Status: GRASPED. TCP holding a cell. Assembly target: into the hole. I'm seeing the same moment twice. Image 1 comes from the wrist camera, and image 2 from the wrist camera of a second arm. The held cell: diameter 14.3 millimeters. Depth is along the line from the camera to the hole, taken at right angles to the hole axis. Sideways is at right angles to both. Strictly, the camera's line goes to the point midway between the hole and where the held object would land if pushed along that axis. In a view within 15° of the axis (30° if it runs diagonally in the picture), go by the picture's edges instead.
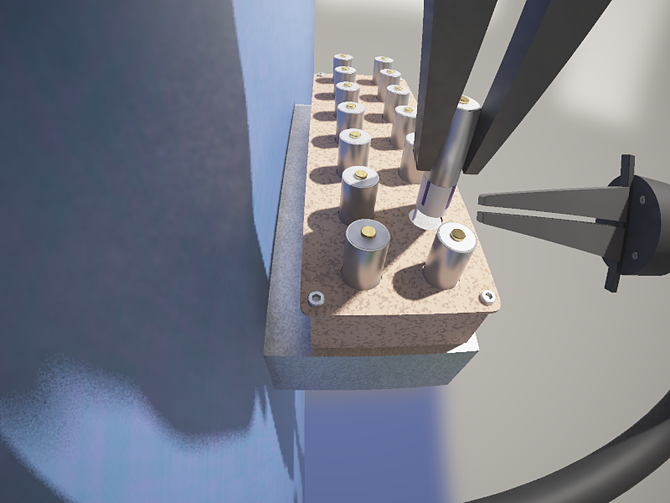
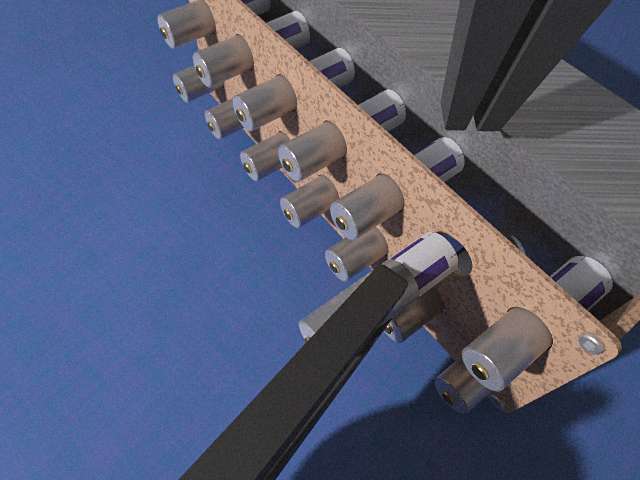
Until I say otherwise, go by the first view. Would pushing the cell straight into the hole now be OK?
No. Move the cell 0.10 cm to the left and 0.35 cm nearer to the camera. Then push it straight in.
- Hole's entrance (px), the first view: (425, 217)
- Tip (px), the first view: (431, 207)
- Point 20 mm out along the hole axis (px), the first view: (436, 180)
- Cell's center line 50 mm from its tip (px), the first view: (462, 101)
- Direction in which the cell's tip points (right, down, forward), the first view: [-0.05, 0.65, 0.76]
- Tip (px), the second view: (440, 251)
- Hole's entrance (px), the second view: (453, 255)
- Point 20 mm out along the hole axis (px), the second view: (406, 289)
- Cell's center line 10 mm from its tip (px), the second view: (417, 267)
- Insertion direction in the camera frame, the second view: [0.80, -0.50, 0.34]
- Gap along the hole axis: 0.35 cm
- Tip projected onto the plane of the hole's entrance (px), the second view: (448, 245)
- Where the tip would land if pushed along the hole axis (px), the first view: (429, 212)
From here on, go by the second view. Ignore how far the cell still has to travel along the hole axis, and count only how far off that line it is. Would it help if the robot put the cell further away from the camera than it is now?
Yes
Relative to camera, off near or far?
Near
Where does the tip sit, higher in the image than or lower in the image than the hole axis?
Higher
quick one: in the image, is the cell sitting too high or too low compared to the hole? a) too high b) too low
a
